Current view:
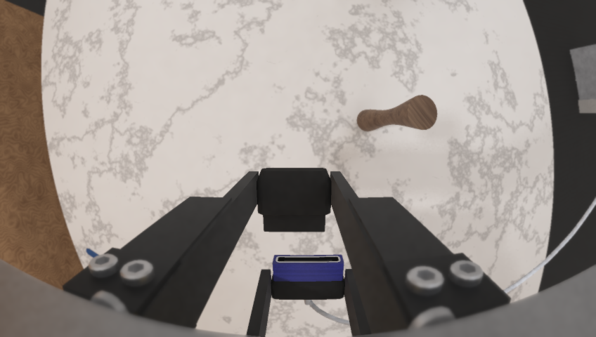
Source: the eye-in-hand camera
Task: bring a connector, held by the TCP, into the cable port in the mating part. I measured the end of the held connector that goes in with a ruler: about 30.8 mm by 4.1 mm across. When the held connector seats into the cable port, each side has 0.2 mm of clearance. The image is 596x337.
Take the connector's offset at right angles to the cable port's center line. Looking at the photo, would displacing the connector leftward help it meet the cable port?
No
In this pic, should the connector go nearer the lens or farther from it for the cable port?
Nearer
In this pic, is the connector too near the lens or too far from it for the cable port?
Too far
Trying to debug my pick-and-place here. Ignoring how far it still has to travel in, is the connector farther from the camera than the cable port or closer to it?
Farther
